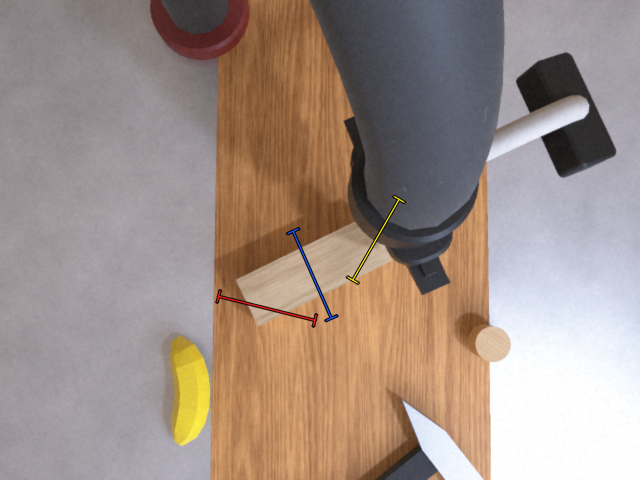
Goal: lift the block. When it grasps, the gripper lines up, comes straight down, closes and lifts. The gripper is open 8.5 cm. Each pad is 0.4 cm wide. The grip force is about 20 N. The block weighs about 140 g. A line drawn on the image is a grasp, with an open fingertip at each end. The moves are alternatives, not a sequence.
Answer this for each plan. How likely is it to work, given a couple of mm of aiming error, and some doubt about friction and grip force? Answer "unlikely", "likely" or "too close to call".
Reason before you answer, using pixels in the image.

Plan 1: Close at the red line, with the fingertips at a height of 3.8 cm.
Open fingertips: (218, 296) and (314, 320)
Way in: clear.
The fingers overlap it by 0.4 cm from their tips.
They meet a corner or a slope.
That's too steep for friction to hold.
Answer: unlikely

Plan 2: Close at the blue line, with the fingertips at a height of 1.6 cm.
Open fingertips: (293, 231) and (331, 318)
Way in: clear.
The fingers overlap it by 2.6 cm from their tips.
Width at the pads: 4.3 cm
Once gripped, the pads press on it head-on.
Weight: about 140 g
Center of mass: (314, 270), 0.4 cm horizontally from the middle of where it's gripped
The pads can hold that.
Answer: likely
